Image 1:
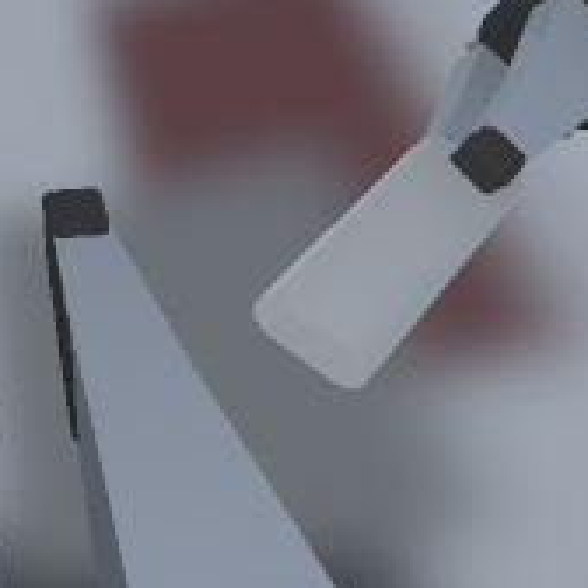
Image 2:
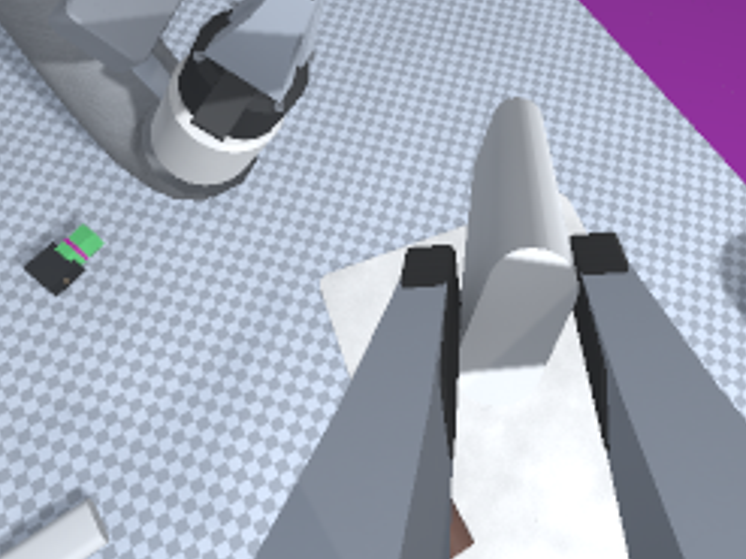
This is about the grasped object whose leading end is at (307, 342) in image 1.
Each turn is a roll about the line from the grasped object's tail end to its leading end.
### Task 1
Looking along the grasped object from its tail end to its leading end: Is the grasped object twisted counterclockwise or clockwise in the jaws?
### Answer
clockwise

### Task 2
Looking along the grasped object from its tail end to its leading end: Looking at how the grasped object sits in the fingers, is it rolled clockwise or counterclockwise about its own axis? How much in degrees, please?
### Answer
24.8 deg clockwise

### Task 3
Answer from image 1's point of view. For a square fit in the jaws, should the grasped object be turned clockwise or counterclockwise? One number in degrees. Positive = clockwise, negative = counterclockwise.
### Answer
24.8

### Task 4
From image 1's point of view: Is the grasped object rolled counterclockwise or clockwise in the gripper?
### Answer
counterclockwise
